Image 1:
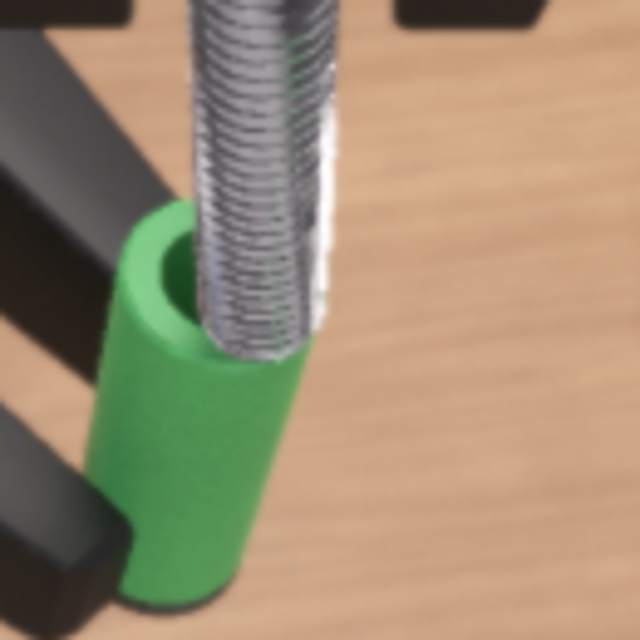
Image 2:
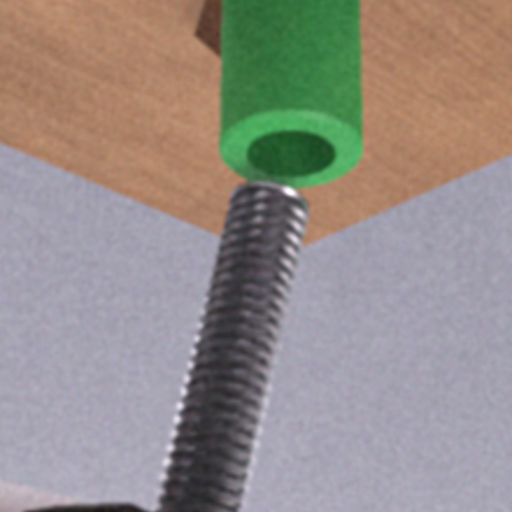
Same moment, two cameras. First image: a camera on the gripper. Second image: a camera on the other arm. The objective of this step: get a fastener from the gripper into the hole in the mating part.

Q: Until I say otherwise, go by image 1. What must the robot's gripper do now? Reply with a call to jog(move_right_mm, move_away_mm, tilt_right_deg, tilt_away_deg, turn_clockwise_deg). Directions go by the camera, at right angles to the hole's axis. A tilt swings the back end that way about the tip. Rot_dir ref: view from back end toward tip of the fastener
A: jog(-2.8, 3.6, 8, 8, 0)
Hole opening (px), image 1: (223, 278)
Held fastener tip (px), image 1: (260, 309)
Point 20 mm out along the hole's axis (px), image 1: (280, 55)
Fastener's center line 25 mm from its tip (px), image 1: (262, 56)
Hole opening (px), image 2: (291, 154)
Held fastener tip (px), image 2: (271, 200)
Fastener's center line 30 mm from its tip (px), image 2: (202, 492)
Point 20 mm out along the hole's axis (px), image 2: (291, 355)
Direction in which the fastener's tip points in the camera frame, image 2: [0.20, -0.93, 0.33]
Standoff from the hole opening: 2.6 mm
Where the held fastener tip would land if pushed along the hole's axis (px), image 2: (271, 176)
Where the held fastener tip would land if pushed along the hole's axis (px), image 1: (252, 334)
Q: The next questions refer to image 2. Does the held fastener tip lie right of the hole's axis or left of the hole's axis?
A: Left
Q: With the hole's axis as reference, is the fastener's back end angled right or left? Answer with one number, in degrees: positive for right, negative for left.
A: -11
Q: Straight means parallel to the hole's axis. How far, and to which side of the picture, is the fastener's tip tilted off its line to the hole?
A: 11° to the right
